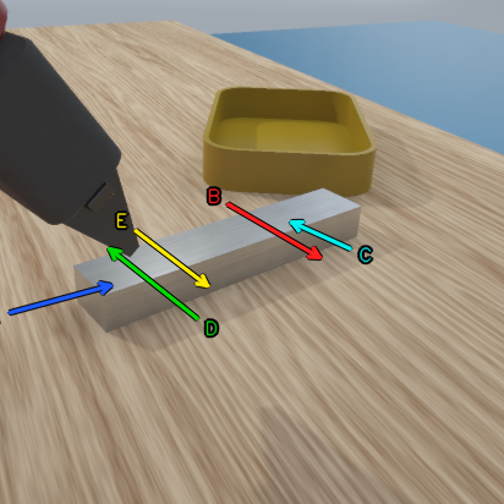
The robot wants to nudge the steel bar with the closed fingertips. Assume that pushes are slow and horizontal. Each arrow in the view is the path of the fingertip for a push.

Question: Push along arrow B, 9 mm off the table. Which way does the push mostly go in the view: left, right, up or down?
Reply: right

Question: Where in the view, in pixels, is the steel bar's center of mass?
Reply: (231, 249)

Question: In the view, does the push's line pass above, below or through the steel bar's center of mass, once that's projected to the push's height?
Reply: Above it

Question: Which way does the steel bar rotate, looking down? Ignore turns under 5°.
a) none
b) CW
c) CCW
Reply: b
